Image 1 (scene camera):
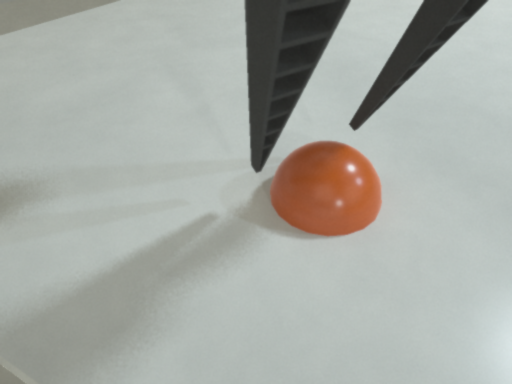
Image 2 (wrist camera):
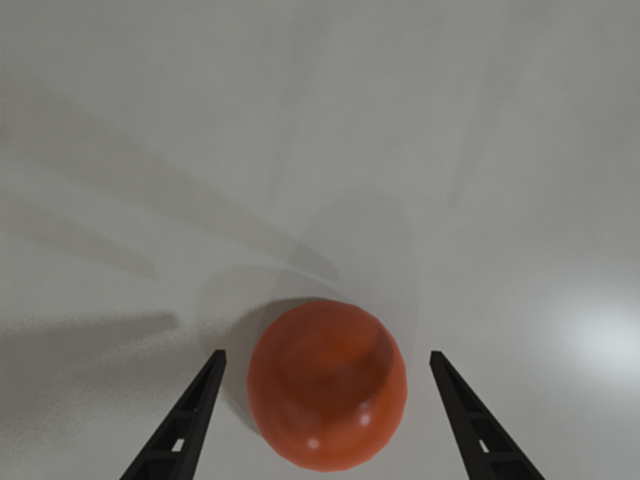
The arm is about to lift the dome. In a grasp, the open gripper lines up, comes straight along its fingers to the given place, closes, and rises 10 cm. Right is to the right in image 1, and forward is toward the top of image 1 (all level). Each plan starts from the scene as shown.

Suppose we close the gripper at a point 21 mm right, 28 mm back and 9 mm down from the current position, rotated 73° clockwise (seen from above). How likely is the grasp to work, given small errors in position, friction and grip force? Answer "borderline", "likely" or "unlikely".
unlikely

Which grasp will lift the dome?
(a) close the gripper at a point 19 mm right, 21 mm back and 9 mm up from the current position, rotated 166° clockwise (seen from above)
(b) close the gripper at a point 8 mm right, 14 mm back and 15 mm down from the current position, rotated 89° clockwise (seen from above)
(b)

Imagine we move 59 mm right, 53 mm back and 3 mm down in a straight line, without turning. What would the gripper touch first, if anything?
Nothing

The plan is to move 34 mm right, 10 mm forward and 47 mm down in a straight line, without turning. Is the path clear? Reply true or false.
false

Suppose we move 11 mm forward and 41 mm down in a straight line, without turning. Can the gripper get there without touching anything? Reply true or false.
false
